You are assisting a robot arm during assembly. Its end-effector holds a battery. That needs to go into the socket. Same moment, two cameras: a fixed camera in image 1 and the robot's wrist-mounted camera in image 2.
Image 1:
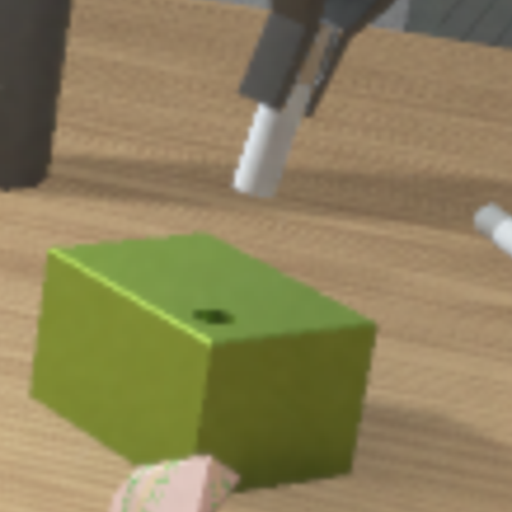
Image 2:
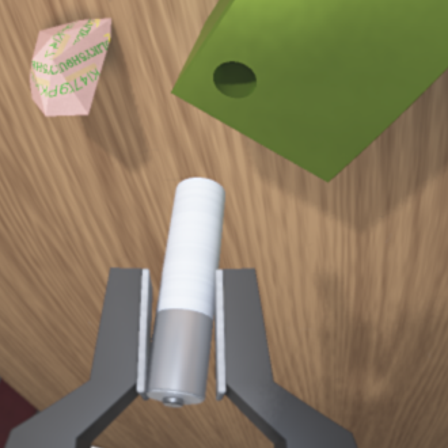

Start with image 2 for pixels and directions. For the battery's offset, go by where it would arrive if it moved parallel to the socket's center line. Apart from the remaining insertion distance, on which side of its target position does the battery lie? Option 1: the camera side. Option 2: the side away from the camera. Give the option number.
2
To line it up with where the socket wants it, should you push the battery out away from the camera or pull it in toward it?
Pull in
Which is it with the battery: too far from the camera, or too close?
Too far from the camera, 5.1 mm.
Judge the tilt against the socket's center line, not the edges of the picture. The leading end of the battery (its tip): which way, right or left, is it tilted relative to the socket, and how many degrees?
Left, 9°
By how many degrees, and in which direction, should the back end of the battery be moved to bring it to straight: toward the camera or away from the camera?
5°, toward the camera
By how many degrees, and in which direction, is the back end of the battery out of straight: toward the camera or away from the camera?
5°, away from the camera
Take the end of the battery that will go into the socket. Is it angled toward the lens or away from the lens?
Toward the lens
